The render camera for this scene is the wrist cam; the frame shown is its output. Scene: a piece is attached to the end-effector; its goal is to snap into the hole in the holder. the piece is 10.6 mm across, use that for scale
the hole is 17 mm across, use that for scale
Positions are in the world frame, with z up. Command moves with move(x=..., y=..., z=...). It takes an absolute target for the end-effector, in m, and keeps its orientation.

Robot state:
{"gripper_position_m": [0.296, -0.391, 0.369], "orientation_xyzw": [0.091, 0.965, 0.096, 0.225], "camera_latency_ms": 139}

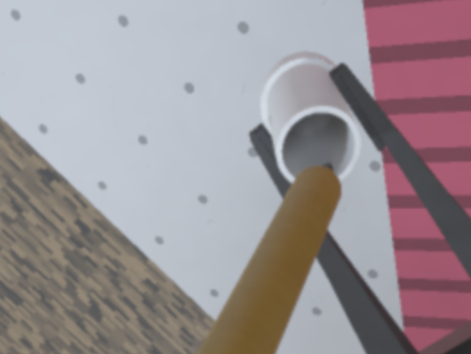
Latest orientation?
[0.091, 0.965, 0.096, 0.225]
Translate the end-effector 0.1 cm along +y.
move(x=0.296, y=-0.390, z=0.369)
